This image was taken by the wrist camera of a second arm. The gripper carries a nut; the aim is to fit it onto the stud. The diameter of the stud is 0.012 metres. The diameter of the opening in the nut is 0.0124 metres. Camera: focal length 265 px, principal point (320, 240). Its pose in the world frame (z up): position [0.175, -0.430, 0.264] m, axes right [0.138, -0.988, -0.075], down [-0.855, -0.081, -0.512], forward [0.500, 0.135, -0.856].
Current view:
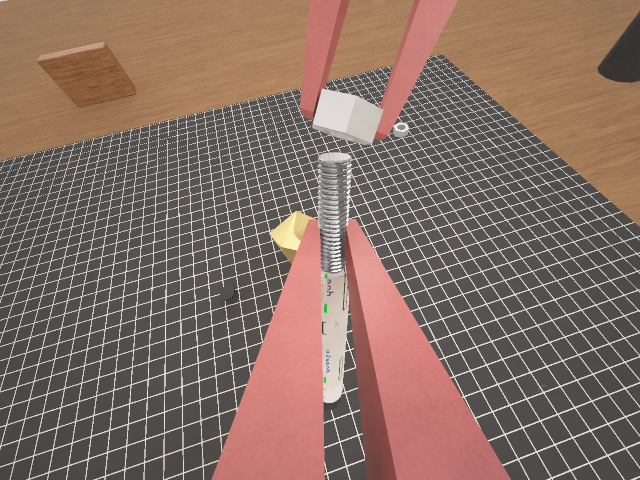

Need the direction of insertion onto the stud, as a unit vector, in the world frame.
[-0.46, 0.00, -0.89]

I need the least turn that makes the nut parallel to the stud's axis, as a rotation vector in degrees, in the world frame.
[-13, -16, 7]

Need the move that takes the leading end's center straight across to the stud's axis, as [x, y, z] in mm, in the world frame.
[-0.2, 1.7, 0.1]

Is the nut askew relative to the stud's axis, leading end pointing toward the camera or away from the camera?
toward

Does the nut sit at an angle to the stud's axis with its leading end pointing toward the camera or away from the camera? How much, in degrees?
14.8° toward

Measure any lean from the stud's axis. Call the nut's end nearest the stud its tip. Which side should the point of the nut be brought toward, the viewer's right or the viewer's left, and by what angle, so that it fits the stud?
The viewer's right, 15.8°

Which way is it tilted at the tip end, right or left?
left

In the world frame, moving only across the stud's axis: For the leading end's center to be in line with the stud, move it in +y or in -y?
+y
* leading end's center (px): (340, 135)
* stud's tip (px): (334, 156)
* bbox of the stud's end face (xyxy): [318, 152, 351, 161]
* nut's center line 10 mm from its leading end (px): (350, 103)
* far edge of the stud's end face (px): (335, 152)
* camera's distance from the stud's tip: 9.5 cm
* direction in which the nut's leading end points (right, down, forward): [-0.28, 0.91, 0.30]
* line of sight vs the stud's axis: 75.8°
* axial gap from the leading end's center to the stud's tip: 0.66 cm
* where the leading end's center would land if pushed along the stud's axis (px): (339, 156)
